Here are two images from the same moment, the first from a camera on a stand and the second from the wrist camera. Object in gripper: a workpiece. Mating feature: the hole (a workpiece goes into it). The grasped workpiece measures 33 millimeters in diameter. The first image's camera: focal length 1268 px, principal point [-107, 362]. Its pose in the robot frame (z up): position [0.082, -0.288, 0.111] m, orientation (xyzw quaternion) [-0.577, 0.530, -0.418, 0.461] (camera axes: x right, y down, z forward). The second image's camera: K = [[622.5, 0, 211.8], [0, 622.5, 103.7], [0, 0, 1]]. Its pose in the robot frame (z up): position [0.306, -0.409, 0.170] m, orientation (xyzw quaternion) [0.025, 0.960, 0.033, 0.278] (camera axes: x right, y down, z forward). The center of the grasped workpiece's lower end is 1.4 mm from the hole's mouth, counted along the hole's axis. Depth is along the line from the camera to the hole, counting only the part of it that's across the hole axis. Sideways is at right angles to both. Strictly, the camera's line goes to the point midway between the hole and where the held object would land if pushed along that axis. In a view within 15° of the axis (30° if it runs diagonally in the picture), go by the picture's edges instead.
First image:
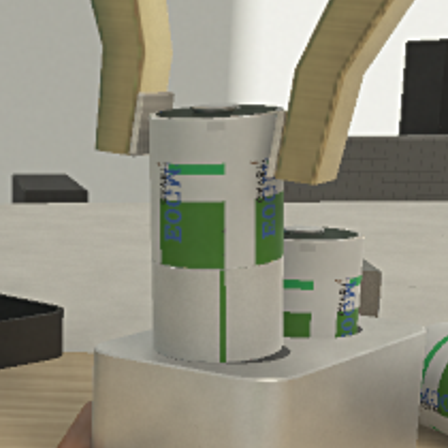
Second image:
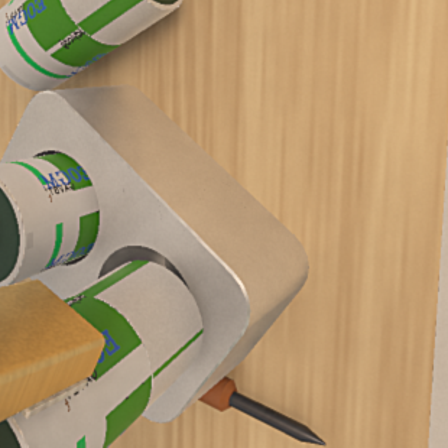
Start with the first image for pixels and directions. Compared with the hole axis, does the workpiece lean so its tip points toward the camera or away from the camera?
away
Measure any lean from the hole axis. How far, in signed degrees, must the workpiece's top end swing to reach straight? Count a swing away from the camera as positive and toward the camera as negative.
+3.6°
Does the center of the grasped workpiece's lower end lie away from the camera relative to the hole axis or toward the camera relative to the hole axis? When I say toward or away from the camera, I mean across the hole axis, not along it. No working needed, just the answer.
toward
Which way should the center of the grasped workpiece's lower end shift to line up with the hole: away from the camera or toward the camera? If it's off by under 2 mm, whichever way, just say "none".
away
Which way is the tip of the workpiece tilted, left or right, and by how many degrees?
Right, 3.0 degrees
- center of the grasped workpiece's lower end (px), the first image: [216, 346]
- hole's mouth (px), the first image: [220, 348]
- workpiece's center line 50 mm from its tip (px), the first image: [216, 155]
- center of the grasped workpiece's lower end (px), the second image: [151, 317]
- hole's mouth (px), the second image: [143, 307]
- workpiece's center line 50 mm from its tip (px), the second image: [15, 422]
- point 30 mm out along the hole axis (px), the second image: [65, 352]
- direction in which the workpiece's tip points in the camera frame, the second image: [0.48, -0.14, 0.87]
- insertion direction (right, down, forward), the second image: [0.53, -0.08, 0.84]
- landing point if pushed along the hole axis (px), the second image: [154, 315]
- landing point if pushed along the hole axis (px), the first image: [216, 351]
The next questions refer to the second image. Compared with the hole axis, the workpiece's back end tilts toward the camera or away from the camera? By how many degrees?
toward, 0.8°
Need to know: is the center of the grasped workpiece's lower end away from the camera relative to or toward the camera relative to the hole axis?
toward
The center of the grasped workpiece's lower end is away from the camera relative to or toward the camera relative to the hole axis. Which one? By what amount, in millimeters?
toward, 2.4 mm
